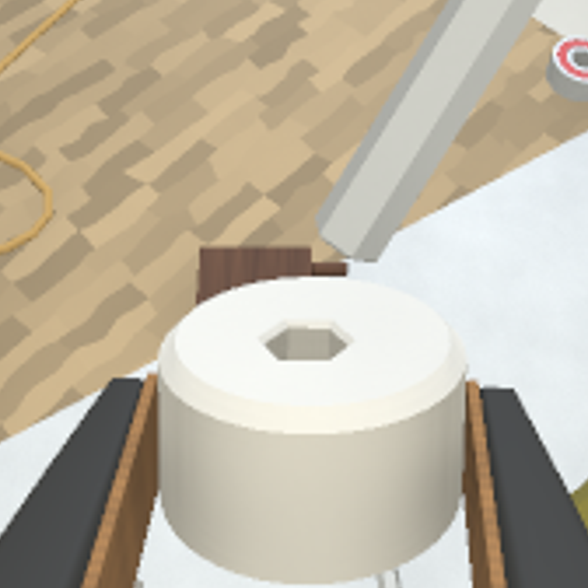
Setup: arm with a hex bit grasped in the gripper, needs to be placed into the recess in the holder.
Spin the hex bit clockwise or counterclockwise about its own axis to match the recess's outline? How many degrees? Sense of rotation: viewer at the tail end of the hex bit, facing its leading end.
Counterclockwise, 18 degrees
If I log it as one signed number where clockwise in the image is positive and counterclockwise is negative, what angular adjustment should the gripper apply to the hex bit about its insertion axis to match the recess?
-18°
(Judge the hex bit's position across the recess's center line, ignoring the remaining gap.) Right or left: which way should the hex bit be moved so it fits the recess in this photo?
left
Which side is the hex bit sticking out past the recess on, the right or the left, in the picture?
right
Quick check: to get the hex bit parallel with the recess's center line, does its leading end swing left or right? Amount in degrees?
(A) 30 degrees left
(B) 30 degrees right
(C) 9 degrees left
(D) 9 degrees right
B
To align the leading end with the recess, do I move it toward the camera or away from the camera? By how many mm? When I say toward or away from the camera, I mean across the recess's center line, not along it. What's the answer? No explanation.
Toward, 2.2 mm
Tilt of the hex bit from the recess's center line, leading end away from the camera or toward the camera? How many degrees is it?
Away, 1 degree
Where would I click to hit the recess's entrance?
[306, 339]
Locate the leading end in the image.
[343, 243]
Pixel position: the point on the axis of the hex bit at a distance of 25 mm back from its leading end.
[473, 33]
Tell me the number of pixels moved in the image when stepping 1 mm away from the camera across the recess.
4.7
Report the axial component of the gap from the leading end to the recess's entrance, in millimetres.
9.2 mm
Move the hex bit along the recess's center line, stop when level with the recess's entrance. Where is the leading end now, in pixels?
[341, 329]
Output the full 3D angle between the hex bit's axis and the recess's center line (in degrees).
30 degrees
